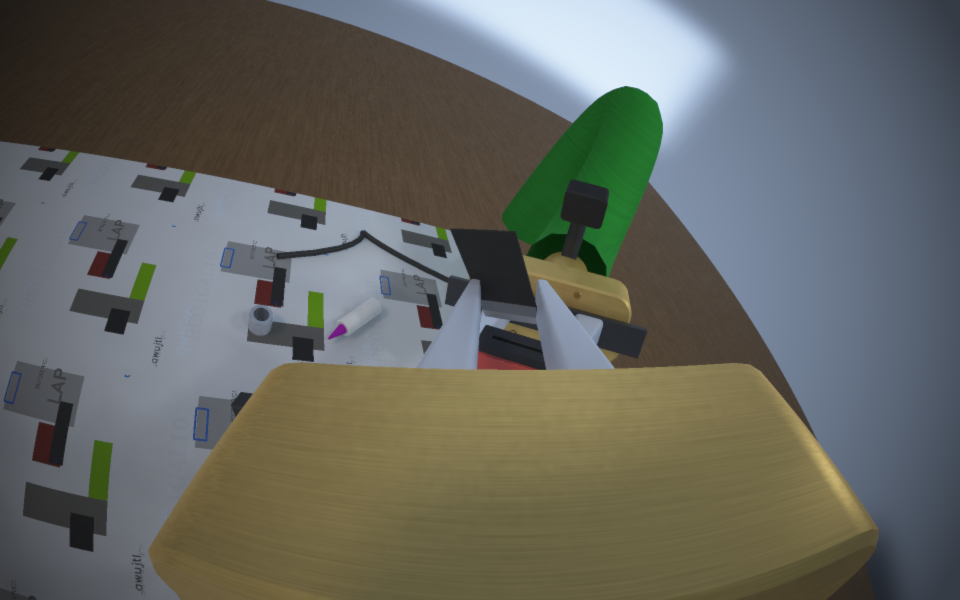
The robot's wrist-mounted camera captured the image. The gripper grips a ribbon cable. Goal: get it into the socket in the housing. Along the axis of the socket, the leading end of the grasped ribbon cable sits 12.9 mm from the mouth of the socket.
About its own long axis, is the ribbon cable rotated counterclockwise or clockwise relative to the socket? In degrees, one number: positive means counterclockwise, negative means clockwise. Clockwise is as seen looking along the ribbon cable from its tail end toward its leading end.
-4

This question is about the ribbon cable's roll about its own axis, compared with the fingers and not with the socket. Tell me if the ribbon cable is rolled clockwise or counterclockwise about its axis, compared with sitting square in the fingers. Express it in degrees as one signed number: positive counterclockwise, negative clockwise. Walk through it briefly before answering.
Across its leading end, its midline runs from (485, 315) to (540, 323)
Square in the fingers, that would run from (483, 324) to (542, 314)
So it's rolled about 23° clockwise
Final answer: -23

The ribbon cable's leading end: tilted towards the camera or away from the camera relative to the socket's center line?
Away

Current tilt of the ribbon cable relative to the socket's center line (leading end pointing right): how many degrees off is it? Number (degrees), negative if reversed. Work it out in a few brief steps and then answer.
Leading end at (512, 319)
30 mm back along its center line: (493, 263)
If it were straight, that would be at (521, 254)
The difference has a component of 26.3 px left
At about 2.87 px/mm, that's 26.3 / 2.87 = 9.2 mm
Its tail end leans asin(9.2 / 30) = 18° that way, so its leading end points right
Final answer: 18

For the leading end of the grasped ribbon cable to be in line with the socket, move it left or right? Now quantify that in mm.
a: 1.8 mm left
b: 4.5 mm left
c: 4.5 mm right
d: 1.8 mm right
c

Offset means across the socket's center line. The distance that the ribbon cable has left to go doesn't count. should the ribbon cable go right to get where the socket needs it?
yes

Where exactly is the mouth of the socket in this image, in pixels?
(519, 344)

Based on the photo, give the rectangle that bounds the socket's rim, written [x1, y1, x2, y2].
[491, 334, 548, 354]

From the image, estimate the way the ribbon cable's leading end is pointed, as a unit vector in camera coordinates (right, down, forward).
[0.28, 0.69, 0.67]

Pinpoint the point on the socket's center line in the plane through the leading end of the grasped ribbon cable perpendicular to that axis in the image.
(523, 321)

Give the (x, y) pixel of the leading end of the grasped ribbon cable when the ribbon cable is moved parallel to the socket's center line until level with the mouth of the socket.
(508, 342)
